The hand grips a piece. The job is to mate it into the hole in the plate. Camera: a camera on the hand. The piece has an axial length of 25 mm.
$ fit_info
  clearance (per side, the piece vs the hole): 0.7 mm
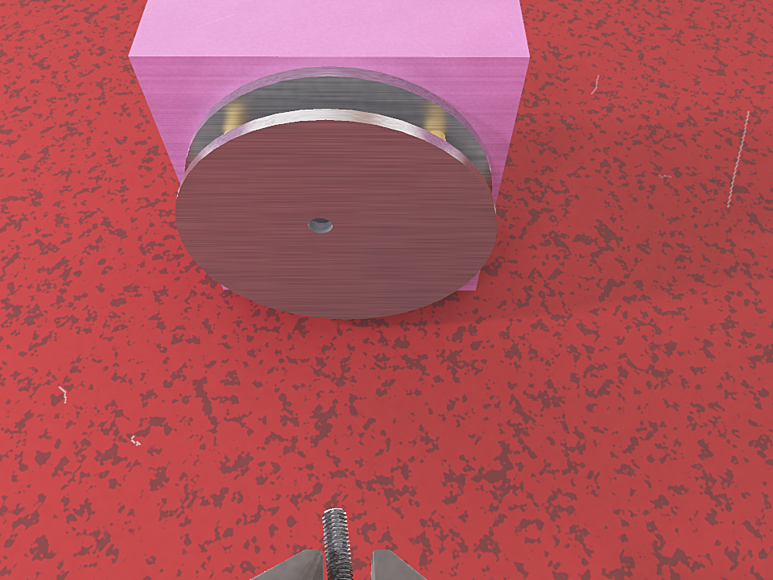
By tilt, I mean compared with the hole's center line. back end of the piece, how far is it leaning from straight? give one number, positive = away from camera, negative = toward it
-10.4°

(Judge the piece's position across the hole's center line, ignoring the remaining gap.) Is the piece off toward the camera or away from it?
toward

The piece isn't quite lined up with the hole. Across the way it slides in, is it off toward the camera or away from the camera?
toward

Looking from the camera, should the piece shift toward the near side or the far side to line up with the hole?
Far side

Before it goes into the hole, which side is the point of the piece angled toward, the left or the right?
It's angled toward the left.

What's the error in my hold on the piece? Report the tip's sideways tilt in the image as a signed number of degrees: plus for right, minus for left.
-7.6°

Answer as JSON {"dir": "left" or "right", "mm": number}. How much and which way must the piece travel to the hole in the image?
{"dir": "left", "mm": 7.0}
